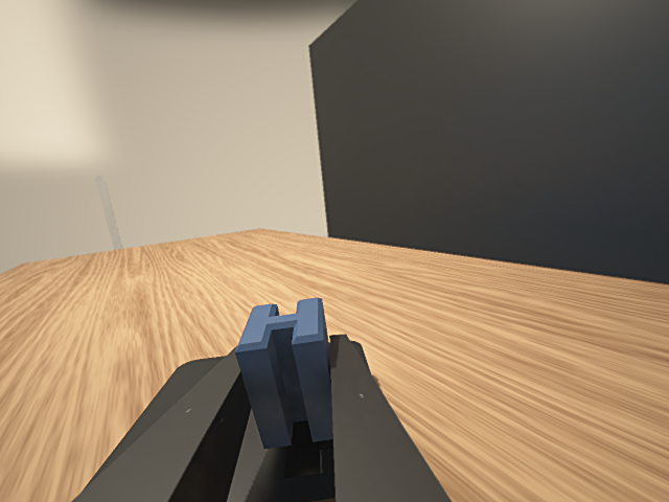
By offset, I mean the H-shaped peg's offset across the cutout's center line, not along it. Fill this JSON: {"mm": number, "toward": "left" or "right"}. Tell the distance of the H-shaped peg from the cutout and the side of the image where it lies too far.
{"mm": 5.5, "toward": "left"}
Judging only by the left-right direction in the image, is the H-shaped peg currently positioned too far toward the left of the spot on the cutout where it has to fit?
Yes
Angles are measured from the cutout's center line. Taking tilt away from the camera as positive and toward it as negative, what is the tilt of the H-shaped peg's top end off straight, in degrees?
-8°
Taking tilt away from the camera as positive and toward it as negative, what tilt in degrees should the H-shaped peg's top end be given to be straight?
+8°
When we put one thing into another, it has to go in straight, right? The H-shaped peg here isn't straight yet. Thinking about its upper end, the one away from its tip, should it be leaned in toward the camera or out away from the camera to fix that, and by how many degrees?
Out away from the camera, 8 degrees.
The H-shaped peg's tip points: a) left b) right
b
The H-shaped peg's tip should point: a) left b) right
a
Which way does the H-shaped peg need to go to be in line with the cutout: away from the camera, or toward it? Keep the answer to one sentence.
It needs to go toward the camera.
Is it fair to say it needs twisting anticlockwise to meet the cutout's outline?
Yes
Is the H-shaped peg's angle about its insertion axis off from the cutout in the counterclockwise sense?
No.
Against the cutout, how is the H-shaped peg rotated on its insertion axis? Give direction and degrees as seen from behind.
Clockwise 2°
